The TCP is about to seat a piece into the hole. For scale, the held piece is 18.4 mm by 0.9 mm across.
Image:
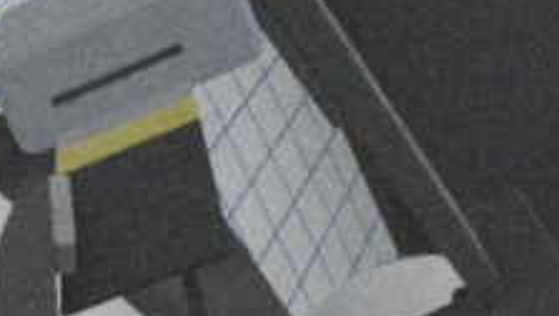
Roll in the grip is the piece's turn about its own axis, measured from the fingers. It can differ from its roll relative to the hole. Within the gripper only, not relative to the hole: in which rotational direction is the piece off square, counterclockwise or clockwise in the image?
Counterclockwise

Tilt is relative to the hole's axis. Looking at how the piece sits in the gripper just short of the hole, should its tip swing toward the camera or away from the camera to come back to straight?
Its tip should swing 10° away from the camera.

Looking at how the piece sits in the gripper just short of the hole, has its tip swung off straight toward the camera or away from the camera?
Its tip has swung 10° toward the camera.

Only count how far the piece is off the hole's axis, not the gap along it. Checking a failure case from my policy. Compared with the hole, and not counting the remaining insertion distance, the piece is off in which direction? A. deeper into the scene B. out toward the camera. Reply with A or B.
A
